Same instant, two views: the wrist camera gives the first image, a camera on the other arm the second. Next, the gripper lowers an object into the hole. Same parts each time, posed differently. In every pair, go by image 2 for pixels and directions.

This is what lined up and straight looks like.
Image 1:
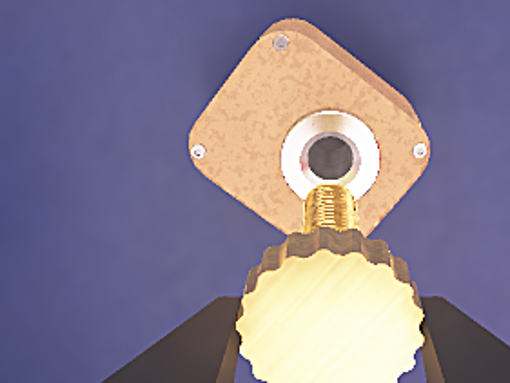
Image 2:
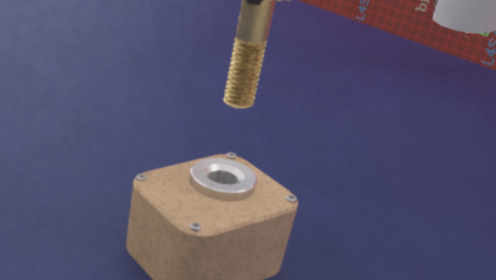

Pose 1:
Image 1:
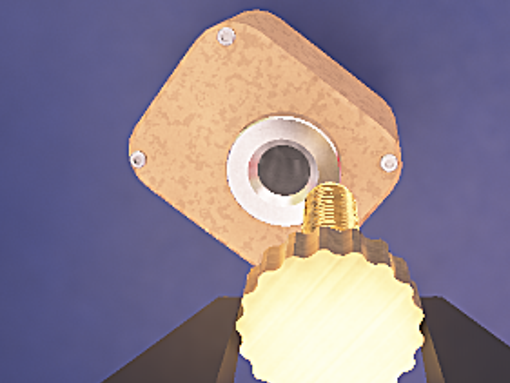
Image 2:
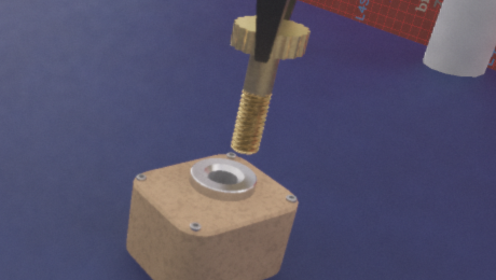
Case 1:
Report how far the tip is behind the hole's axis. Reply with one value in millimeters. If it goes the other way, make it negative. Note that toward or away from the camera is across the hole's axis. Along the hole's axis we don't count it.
11.0
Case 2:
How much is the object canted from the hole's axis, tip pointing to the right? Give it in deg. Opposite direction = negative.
0
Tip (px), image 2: x=244, y=148

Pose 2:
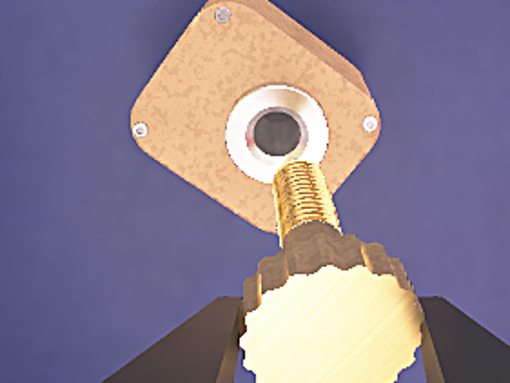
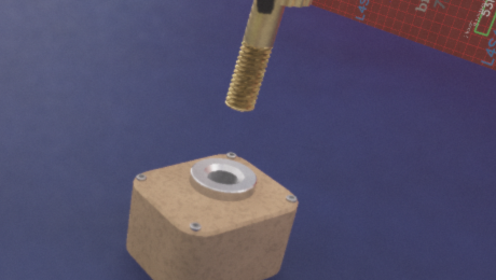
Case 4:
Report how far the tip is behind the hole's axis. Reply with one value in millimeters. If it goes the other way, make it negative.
4.9
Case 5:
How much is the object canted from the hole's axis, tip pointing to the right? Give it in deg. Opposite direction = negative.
-5
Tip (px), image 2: x=239, y=106

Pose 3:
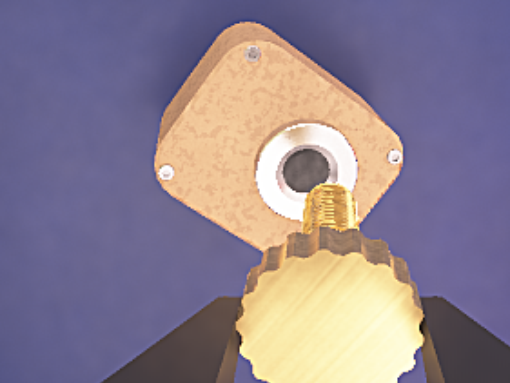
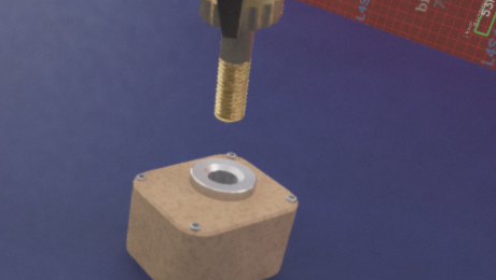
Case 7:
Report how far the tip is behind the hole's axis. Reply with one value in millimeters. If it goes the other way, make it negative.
1.2
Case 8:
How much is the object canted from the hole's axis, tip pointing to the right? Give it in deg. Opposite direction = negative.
4
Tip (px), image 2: x=229, y=114
